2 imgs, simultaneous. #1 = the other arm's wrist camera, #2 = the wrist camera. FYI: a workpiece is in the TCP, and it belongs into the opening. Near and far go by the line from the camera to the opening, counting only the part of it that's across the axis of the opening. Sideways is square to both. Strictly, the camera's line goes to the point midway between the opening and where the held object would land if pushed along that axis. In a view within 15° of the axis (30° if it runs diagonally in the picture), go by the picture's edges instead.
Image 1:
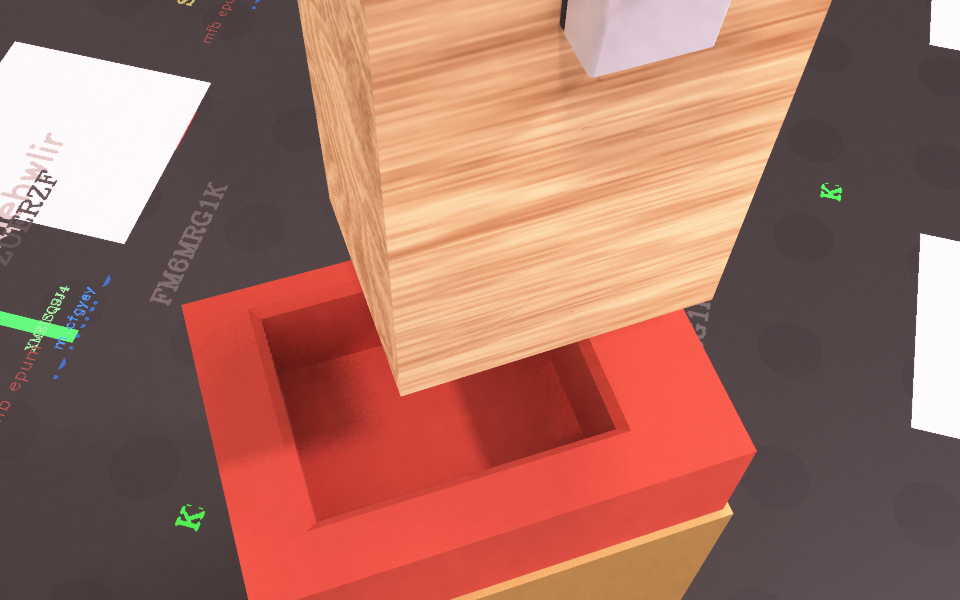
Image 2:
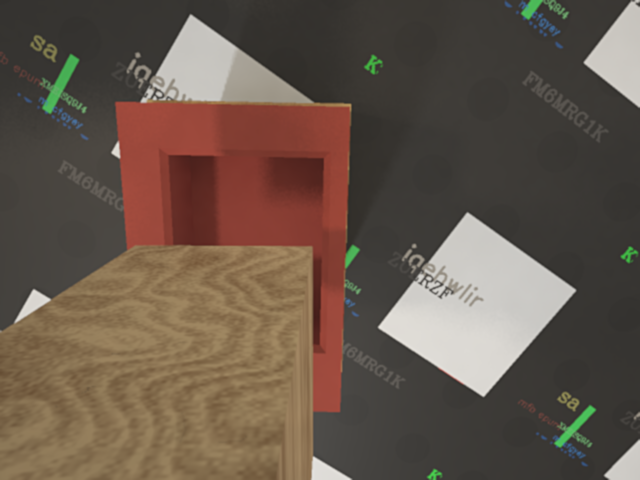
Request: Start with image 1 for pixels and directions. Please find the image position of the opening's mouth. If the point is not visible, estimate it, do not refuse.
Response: (433, 368)
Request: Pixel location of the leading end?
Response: (515, 250)
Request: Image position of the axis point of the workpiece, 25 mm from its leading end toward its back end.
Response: (524, 158)
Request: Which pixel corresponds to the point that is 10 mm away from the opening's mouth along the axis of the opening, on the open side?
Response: (432, 342)
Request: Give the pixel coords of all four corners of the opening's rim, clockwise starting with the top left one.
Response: (259, 314), (534, 240), (617, 424), (314, 518)
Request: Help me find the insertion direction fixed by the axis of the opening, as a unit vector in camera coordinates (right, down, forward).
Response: [-0.02, 0.53, 0.85]
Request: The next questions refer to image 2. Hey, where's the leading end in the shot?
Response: (229, 352)
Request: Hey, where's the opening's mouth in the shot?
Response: (246, 256)
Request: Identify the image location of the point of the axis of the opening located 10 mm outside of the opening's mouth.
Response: (241, 265)
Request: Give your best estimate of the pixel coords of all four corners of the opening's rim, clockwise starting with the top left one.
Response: (166, 155), (323, 158), (319, 347), (176, 344)
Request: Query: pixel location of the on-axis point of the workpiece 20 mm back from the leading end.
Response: (210, 396)
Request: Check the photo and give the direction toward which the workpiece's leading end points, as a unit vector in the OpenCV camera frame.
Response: [0.02, -0.25, 0.97]
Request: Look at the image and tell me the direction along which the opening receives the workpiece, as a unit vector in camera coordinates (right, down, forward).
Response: [0.01, -0.25, 0.97]
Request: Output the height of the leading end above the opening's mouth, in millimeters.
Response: 32.7
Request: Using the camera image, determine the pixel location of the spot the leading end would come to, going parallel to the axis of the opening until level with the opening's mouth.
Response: (249, 305)
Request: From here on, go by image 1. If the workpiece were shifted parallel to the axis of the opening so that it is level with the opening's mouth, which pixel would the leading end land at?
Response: (508, 344)
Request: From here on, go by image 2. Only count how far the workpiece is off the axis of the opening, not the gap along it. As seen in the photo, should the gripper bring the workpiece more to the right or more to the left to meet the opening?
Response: It should bring it more to the left.
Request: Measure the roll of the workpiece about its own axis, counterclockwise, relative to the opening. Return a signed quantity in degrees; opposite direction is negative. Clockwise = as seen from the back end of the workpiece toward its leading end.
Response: +1
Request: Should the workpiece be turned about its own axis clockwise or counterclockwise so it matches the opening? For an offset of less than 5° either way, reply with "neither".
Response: neither
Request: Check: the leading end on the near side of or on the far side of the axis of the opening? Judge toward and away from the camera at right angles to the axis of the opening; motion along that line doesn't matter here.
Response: far side
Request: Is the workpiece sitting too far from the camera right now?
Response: Yes
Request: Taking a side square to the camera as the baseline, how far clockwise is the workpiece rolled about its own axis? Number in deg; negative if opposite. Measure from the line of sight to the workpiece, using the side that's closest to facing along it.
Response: -24
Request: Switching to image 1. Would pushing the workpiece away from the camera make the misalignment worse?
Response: Yes
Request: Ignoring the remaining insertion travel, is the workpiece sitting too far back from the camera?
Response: Yes.
